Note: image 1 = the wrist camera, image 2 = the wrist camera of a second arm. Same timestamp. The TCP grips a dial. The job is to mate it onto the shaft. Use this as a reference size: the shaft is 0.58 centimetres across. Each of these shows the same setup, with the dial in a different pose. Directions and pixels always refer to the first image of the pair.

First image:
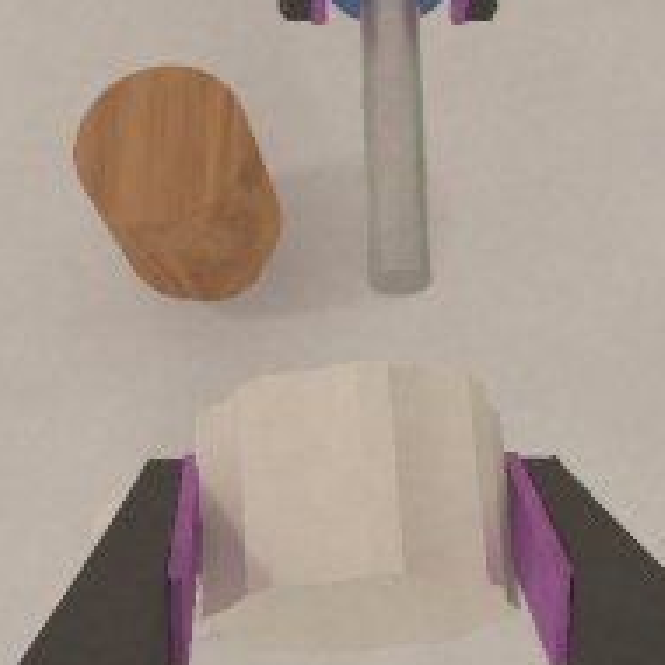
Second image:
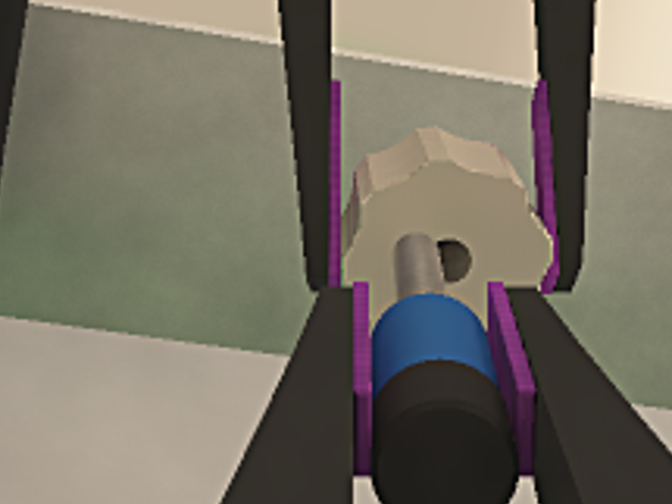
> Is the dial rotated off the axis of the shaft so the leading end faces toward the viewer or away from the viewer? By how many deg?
0°
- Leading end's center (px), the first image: [348, 417]
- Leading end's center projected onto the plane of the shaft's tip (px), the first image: [345, 302]
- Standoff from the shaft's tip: 11.6 mm

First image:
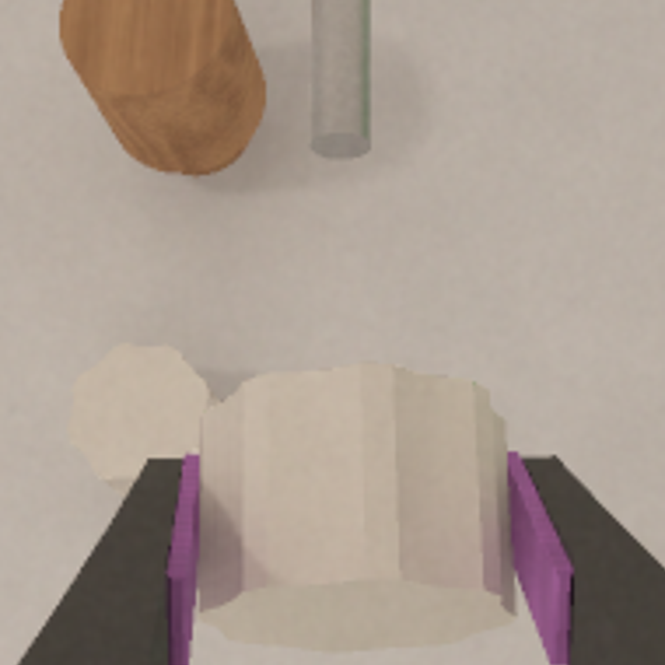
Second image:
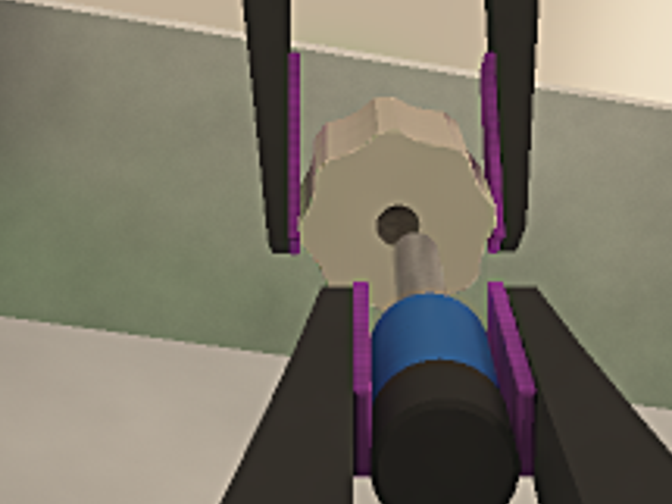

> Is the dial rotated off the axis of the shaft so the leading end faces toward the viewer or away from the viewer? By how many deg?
Away, 3°
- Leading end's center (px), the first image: [352, 418]
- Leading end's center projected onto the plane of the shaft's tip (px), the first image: [353, 163]
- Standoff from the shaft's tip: 25.6 mm

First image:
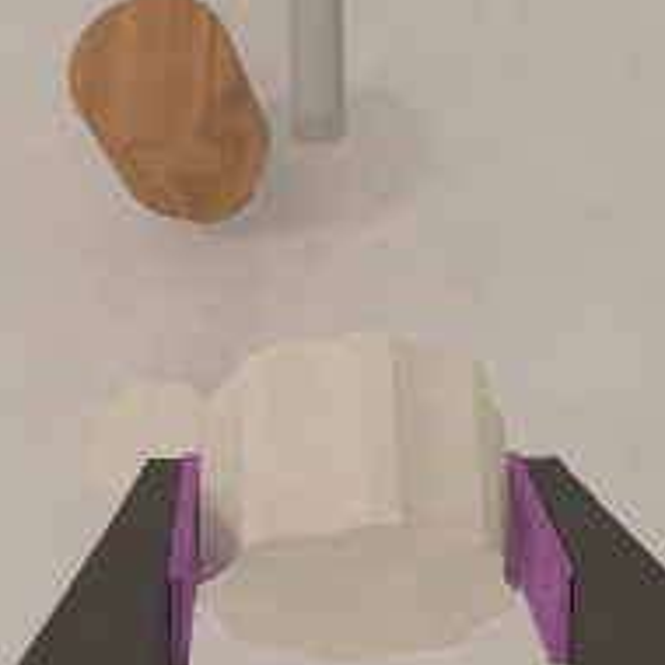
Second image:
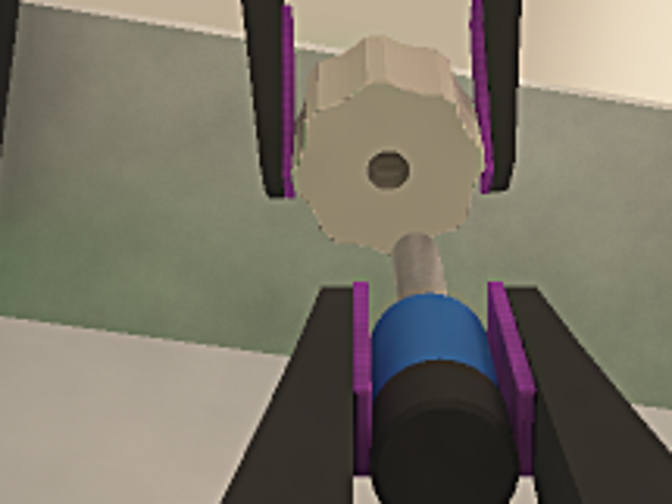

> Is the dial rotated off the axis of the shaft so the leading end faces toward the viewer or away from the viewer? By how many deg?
Away, 11°
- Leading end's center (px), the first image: [351, 413]
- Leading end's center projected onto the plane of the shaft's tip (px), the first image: [344, 115]
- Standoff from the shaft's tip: 31.6 mm

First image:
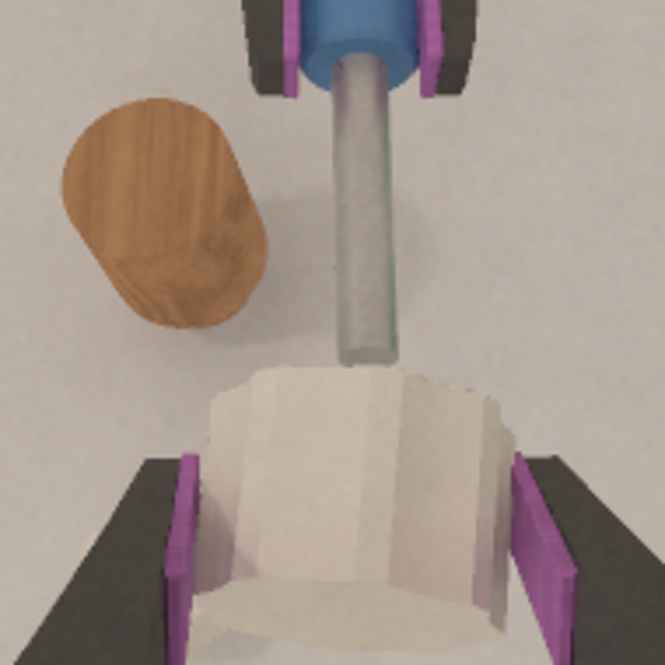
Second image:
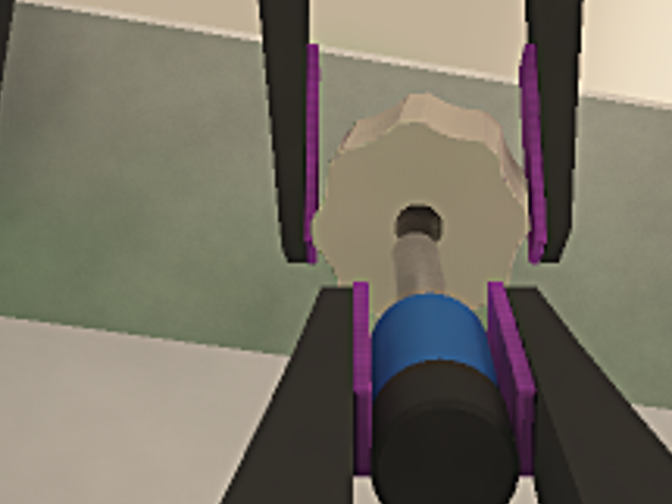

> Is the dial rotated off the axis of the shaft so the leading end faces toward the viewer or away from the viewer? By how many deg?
0°
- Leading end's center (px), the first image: [363, 418]
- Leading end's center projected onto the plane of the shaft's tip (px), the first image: [361, 352]
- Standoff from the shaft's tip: 6.6 mm

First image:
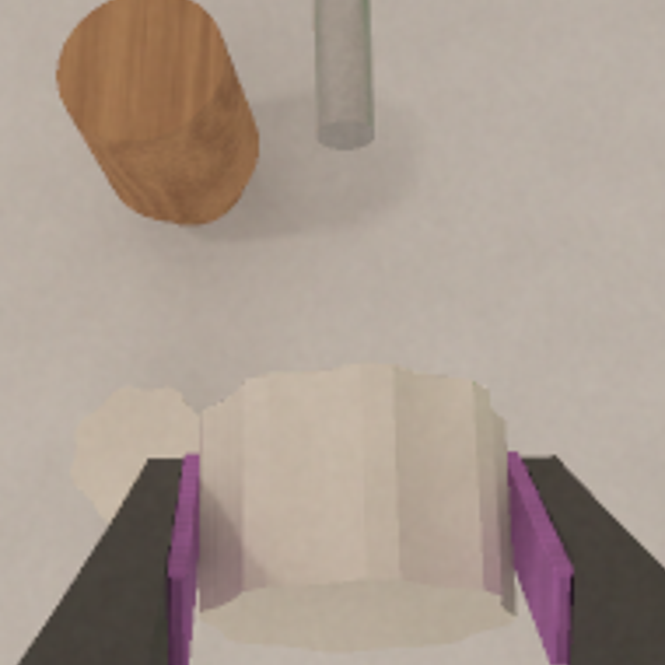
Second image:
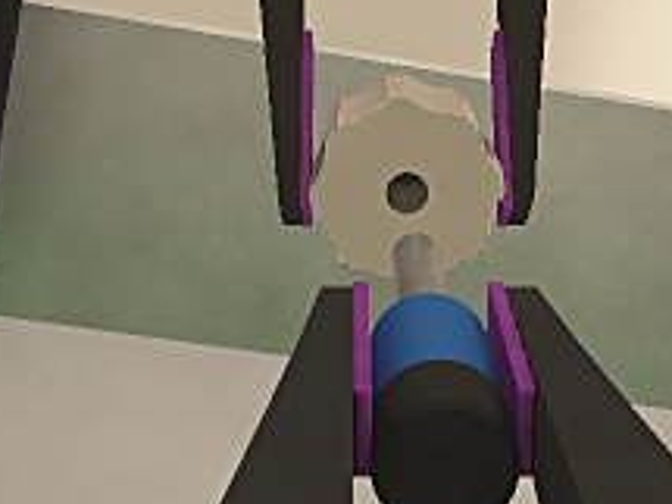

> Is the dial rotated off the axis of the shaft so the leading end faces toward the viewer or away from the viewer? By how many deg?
0°
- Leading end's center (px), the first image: [352, 418]
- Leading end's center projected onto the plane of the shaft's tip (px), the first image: [345, 135]
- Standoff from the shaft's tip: 29.5 mm
